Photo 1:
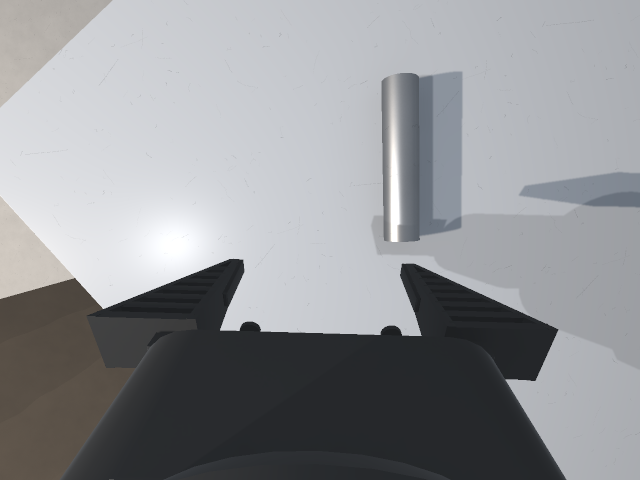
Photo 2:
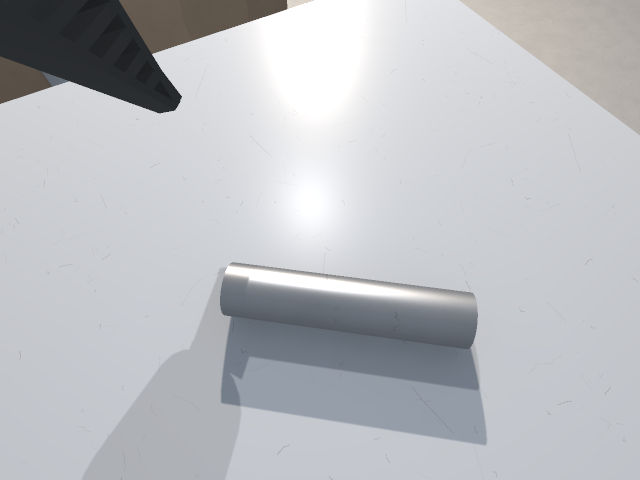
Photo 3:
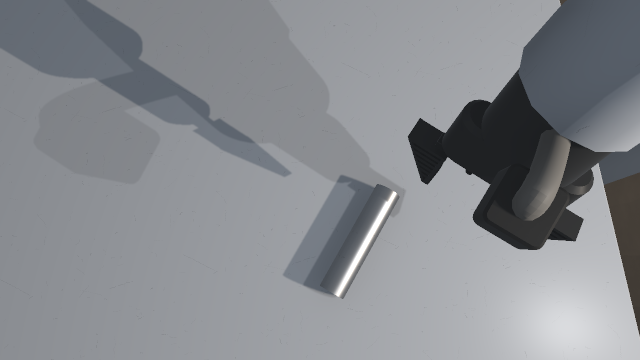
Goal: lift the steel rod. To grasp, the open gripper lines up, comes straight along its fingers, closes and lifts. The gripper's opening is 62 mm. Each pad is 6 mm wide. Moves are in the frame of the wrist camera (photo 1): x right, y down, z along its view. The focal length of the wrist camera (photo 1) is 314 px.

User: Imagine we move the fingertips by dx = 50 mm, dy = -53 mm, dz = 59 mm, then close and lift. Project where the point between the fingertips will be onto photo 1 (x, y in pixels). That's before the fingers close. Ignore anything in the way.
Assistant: (407, 167)

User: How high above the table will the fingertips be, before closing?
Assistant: 29 mm

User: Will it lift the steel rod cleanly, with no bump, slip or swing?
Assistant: No.

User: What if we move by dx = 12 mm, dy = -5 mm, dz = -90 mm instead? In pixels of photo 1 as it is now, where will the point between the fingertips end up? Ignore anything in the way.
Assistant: (435, 289)

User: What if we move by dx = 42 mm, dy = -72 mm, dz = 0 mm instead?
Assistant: (429, 84)

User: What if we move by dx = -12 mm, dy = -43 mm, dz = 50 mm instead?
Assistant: (299, 182)

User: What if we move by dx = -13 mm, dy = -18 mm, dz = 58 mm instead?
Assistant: (298, 228)
